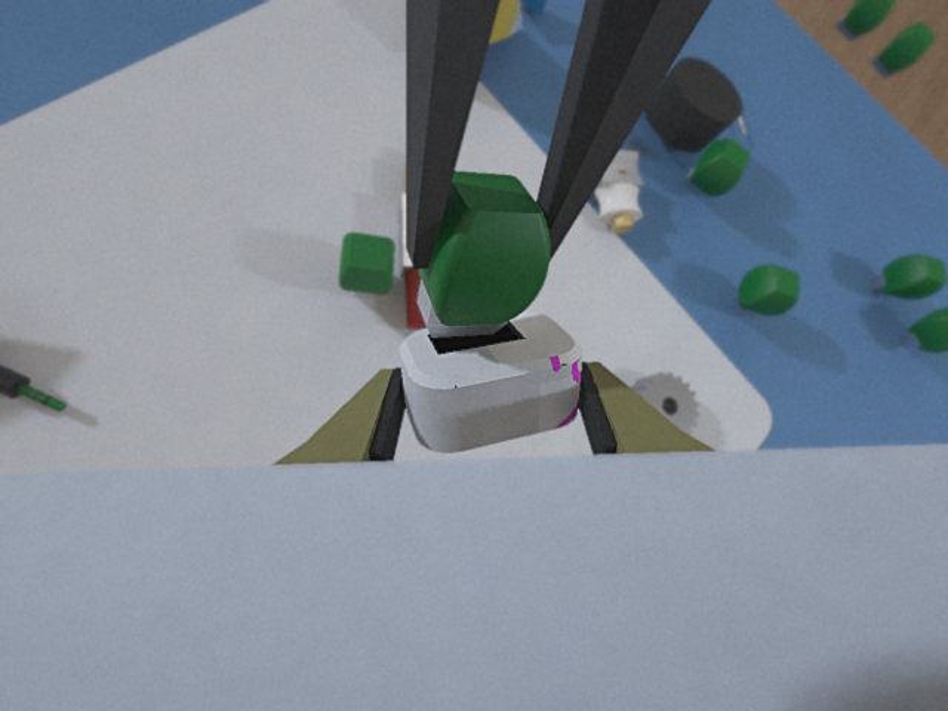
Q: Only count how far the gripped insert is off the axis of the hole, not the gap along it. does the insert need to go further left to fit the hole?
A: no

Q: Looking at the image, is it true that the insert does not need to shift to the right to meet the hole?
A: No

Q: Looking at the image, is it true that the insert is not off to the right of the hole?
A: Yes

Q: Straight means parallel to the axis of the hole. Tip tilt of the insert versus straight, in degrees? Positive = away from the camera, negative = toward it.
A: +15°

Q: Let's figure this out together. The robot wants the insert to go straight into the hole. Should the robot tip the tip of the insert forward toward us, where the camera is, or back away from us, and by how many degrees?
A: Forward toward us, 15 degrees.

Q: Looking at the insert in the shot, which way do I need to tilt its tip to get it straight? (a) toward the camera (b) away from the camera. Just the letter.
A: a

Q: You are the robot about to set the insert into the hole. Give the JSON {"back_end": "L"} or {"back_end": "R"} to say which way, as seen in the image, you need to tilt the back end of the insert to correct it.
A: {"back_end": "L"}
